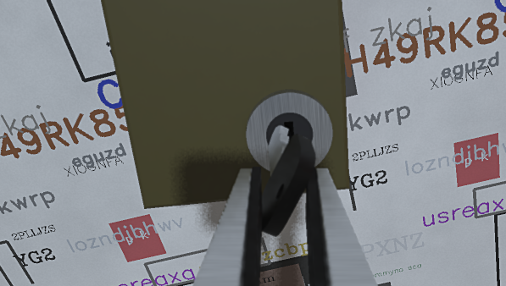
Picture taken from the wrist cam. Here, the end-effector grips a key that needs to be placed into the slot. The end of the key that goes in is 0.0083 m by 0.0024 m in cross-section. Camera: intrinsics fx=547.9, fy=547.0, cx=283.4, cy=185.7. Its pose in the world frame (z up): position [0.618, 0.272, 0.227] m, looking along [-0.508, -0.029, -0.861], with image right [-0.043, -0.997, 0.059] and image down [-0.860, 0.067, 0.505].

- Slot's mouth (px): (289,135)
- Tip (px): (277,132)
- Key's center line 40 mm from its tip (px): (286,188)
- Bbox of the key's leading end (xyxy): [272, 127, 283, 138]
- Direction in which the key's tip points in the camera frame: [-0.05, -0.39, 0.92]
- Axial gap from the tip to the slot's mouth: 9 mm
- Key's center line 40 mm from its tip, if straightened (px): (285,189)
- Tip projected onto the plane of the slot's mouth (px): (276,123)

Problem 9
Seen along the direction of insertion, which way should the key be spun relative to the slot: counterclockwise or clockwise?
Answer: It should be spun counterclockwise.

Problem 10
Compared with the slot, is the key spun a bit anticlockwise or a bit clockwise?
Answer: clockwise

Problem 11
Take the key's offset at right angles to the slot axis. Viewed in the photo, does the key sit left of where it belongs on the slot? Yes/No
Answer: Yes

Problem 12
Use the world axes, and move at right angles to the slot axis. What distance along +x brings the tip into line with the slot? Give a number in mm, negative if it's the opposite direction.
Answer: -4

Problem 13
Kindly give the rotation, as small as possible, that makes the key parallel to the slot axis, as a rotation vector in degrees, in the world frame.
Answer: [0, 0, 0]

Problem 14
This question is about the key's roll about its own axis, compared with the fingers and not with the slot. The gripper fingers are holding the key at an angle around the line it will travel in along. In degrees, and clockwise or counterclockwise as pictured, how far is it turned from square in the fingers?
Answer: 26 degrees, clockwise

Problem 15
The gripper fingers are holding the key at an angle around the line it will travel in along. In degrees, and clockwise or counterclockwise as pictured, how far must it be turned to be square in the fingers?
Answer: 26 degrees, counterclockwise

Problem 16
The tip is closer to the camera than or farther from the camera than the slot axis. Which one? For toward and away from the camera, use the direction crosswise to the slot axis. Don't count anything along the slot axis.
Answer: Closer

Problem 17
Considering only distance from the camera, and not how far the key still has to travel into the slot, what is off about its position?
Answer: It is too close to the camera

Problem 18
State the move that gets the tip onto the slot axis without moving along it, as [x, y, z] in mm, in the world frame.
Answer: [-4.0, -3.7, 0.5]

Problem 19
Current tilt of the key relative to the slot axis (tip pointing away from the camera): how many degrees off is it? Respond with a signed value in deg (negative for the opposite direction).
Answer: 0
